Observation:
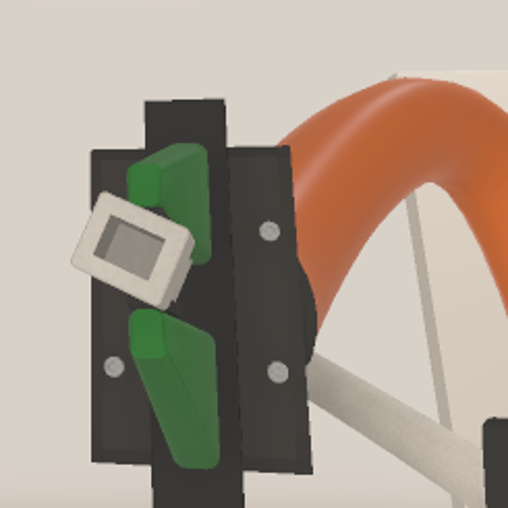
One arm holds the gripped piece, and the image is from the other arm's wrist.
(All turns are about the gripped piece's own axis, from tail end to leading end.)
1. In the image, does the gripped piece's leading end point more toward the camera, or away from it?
toward
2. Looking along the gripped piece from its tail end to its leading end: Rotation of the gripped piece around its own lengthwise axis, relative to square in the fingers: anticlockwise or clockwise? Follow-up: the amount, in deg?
anticlockwise, 25 degrees
